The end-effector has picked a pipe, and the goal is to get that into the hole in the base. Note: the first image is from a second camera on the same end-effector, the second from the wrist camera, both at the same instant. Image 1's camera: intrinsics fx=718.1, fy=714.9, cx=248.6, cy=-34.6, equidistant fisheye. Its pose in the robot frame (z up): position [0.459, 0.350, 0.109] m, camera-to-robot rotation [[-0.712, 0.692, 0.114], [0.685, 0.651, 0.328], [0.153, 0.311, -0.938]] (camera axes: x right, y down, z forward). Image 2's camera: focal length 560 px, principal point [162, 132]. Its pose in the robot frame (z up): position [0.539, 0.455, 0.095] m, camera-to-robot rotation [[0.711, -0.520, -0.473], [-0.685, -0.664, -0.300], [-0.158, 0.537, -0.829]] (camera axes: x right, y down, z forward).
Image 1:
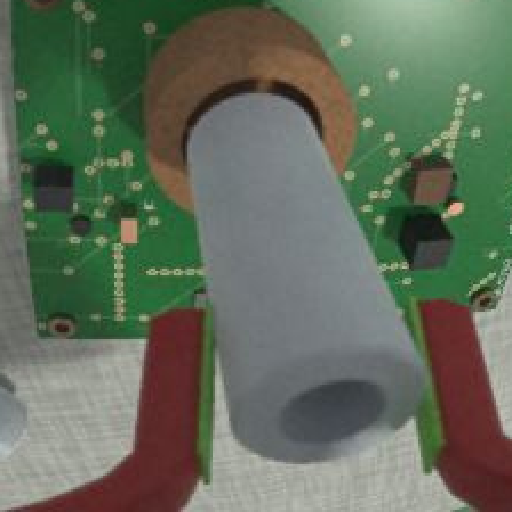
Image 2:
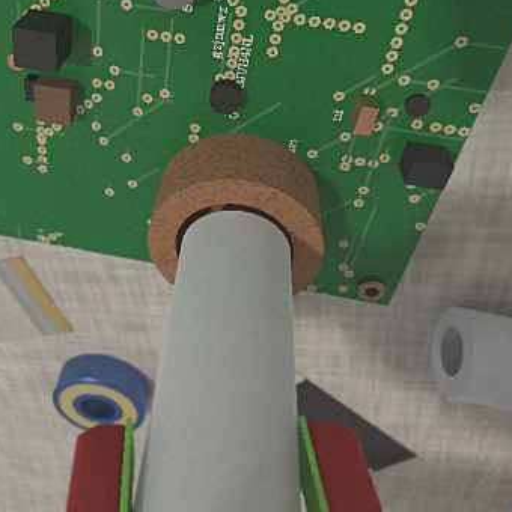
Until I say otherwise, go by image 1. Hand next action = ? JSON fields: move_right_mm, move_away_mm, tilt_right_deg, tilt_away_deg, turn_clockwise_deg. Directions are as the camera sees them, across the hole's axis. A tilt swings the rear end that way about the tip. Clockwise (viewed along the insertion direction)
{"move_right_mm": 0.5, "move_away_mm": -0.6, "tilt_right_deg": 0, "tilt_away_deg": 0, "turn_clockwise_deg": 0}
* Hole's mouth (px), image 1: [253, 141]
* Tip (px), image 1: [252, 150]
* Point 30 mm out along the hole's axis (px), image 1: [295, 276]
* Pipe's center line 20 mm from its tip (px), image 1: [277, 234]
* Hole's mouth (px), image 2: [233, 249]
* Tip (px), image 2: [235, 251]
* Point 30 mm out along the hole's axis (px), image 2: [221, 403]
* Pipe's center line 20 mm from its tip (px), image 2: [228, 347]
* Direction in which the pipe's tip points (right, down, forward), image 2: [0.16, -0.54, 0.83]
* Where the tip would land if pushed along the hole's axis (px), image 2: [235, 246]
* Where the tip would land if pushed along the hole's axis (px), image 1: [251, 145]
